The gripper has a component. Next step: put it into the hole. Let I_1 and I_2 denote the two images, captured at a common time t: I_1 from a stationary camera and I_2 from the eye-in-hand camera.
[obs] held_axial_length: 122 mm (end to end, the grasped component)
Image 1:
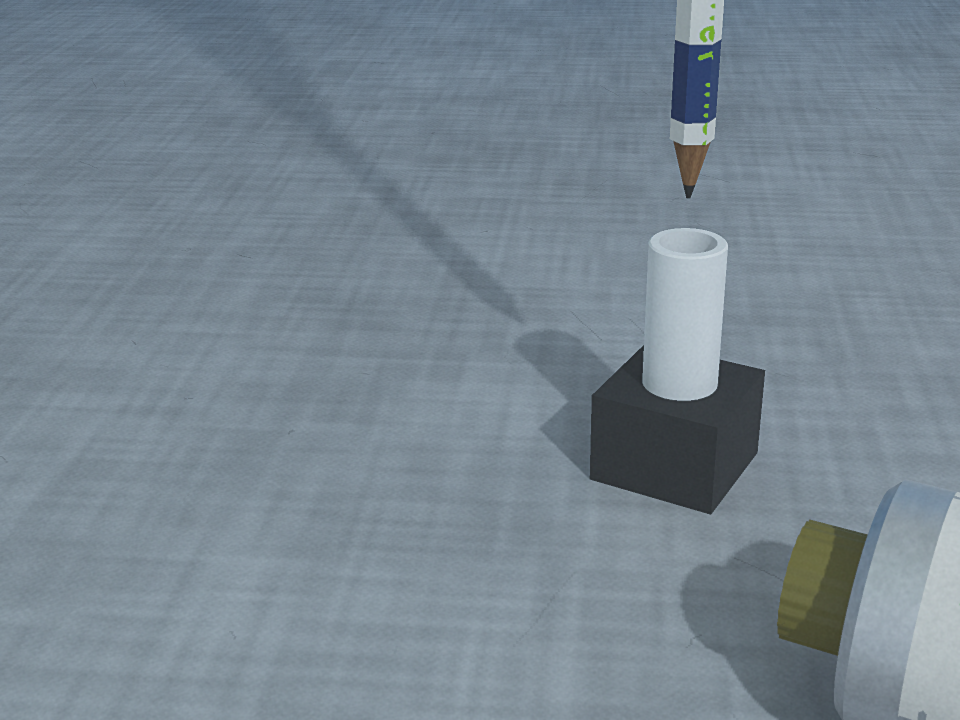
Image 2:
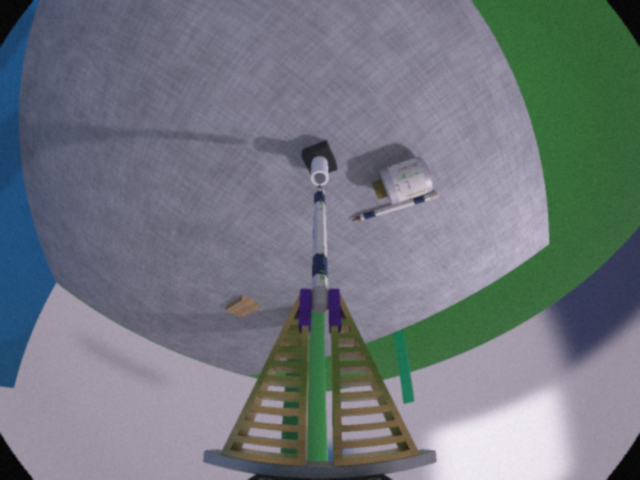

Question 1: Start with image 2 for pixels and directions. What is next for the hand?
It's lined up and straight, so guide it straight in.
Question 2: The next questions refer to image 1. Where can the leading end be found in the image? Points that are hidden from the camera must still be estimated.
(688, 197)
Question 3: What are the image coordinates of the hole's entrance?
(688, 242)
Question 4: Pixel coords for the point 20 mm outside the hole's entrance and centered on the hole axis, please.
(693, 149)
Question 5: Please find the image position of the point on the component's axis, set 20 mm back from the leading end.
(694, 102)
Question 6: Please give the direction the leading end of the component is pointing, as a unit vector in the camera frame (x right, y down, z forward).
[0.02, 0.89, 0.46]
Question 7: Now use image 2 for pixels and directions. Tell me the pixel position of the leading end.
(319, 184)
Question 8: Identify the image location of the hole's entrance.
(319, 178)
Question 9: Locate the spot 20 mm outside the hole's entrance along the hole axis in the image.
(319, 189)
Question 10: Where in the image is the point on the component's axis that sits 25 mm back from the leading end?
(319, 200)
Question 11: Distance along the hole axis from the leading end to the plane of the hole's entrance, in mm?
10.0 mm
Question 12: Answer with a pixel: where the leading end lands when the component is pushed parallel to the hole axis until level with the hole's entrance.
(319, 179)
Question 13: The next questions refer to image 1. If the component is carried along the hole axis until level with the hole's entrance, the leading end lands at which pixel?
(685, 242)
